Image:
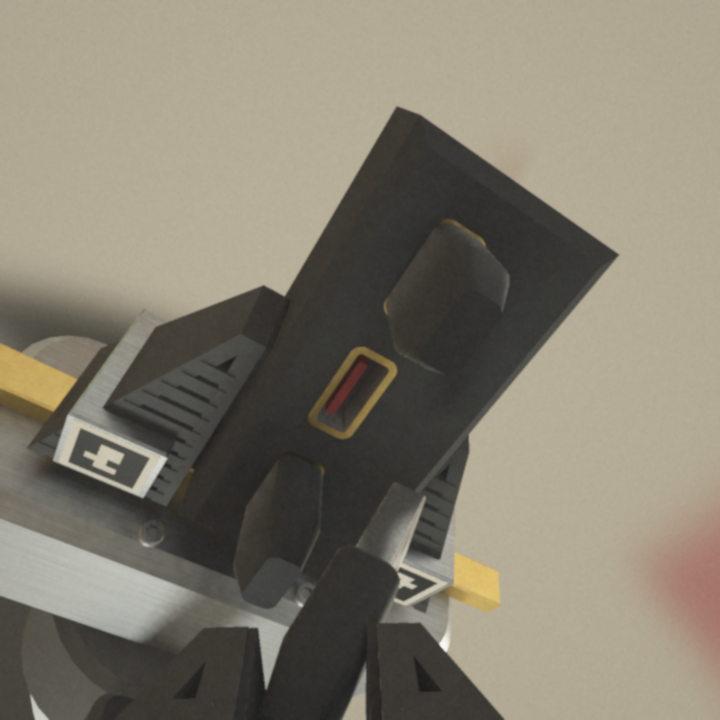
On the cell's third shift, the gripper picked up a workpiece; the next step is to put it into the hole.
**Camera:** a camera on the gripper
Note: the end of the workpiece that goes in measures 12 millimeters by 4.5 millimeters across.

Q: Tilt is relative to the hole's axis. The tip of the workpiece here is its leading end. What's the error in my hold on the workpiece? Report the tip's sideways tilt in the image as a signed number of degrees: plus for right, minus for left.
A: 27°
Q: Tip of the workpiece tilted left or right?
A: Right
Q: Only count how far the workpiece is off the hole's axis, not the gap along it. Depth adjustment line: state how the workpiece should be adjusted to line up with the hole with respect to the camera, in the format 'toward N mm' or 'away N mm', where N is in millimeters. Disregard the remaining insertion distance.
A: toward 11.9 mm
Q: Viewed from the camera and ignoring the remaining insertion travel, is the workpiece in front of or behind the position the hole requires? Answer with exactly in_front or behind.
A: behind
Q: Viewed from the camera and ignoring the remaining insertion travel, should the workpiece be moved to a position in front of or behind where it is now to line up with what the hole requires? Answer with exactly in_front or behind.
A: in_front
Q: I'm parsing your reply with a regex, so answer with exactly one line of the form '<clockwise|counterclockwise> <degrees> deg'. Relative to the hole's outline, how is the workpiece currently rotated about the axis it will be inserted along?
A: counterclockwise 20 deg
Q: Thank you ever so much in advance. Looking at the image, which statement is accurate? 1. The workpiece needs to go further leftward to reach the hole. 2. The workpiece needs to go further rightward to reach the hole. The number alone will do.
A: 1
